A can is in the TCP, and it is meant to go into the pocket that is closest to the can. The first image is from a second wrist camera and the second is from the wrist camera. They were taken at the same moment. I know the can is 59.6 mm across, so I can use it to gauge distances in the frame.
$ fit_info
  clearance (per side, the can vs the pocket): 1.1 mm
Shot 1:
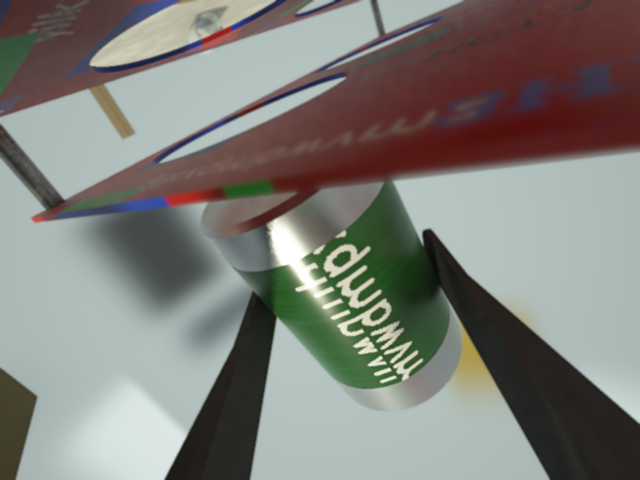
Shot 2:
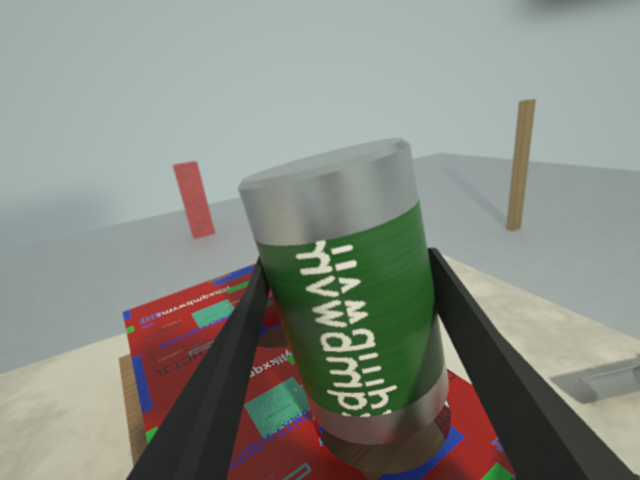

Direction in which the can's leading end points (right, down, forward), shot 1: [-0.48, -0.72, -0.50]
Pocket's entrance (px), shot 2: [378, 404]
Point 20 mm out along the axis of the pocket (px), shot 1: [281, 180]
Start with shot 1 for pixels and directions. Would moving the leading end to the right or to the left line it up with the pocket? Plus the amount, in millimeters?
0.2 mm left
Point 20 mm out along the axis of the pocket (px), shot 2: [376, 370]
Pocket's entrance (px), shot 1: [253, 120]
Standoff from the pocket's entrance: 14.8 mm
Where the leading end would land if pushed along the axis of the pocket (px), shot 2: [377, 409]
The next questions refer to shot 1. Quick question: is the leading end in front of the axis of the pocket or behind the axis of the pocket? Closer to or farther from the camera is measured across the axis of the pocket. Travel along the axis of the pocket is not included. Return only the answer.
In front
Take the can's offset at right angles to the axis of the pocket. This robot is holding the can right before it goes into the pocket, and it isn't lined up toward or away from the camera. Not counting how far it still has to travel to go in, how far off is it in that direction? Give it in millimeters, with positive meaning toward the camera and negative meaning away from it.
+3.1 mm
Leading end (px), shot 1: [276, 167]
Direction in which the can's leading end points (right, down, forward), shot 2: [0.24, 0.92, 0.30]
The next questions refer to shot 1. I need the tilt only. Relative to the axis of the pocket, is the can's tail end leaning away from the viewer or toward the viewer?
Away
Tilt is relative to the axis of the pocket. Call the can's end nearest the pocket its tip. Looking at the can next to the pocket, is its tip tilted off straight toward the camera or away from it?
Its tip is tilted off toward the camera.
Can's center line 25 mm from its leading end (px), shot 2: [364, 336]
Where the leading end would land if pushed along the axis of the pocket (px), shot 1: [254, 120]
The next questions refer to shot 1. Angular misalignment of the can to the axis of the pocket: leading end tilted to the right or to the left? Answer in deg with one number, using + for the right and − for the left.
-8
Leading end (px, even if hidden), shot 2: [376, 385]
